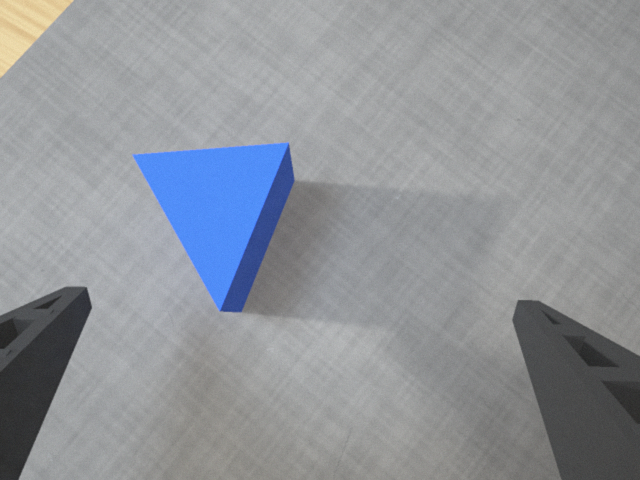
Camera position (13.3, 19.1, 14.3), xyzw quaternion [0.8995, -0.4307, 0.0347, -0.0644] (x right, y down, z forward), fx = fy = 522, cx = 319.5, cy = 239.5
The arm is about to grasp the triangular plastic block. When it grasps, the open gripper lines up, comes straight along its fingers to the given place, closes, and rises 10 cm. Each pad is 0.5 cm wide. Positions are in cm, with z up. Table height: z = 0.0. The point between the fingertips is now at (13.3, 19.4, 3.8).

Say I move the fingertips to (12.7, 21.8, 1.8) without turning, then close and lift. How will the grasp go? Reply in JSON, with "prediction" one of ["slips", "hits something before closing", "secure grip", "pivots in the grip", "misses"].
{"prediction": "secure grip"}

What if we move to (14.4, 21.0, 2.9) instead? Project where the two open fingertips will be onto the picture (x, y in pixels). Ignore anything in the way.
(89, 215) and (473, 227)

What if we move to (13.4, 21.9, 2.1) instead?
(43, 232) and (402, 243)

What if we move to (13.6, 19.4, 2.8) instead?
(117, 290) and (503, 302)

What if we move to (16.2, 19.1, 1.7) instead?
(216, 216) and (562, 227)

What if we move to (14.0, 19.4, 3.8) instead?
(111, 271) and (533, 284)

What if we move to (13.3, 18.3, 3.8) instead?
(133, 334) and (562, 347)
